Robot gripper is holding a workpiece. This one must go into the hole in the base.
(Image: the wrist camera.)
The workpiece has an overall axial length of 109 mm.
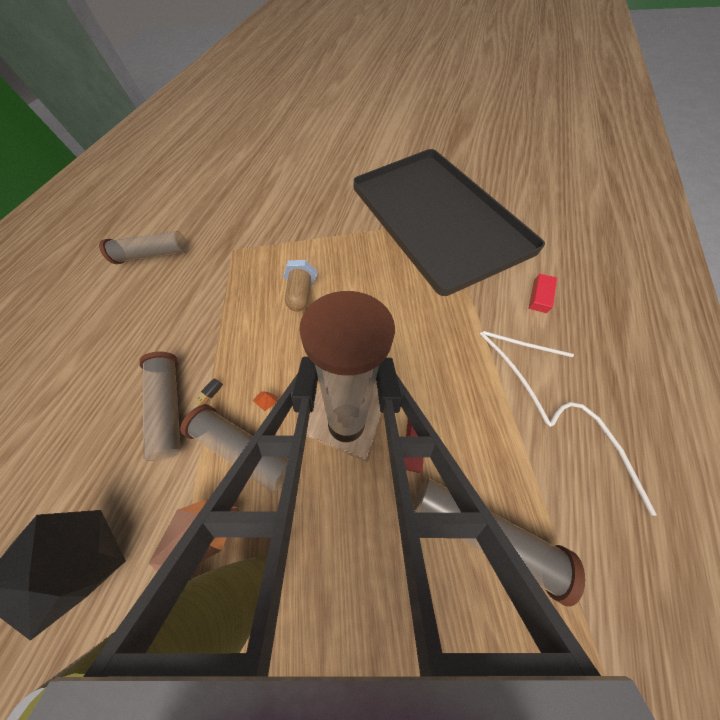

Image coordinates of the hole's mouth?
x=346, y=422
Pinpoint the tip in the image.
x=346, y=415
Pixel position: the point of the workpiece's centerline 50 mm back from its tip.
x=347, y=389
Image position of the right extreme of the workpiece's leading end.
x=364, y=416
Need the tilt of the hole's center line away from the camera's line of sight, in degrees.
11.9 degrees
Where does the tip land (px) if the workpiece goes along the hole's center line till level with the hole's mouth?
x=349, y=421
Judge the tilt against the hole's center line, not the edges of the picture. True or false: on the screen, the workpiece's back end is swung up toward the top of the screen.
True
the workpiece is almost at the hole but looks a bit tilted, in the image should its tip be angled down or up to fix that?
its tip should be angled up.
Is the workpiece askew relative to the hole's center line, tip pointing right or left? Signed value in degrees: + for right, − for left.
-5.8
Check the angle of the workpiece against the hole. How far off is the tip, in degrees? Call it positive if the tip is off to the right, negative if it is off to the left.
-5.8°
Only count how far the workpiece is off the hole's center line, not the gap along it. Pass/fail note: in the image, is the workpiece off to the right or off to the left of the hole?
Off to the right
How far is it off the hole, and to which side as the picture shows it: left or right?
2.3 mm to the right
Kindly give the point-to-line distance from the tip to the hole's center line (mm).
2.7 mm
